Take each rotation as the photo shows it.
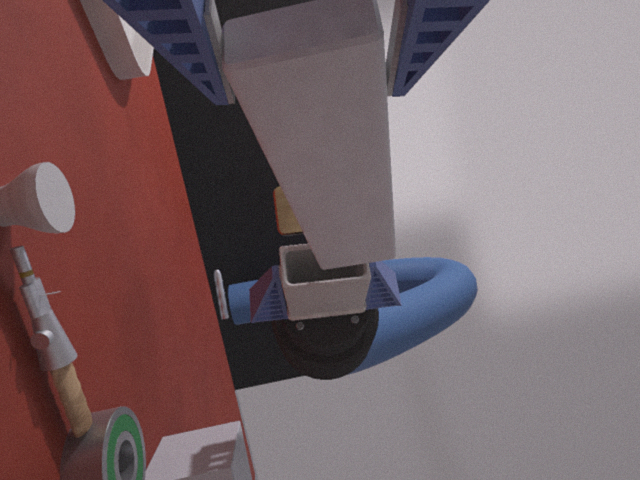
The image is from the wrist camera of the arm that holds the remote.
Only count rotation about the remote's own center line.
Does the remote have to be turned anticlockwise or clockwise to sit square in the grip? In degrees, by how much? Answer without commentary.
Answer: Clockwise, 3°
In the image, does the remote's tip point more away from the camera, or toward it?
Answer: Away
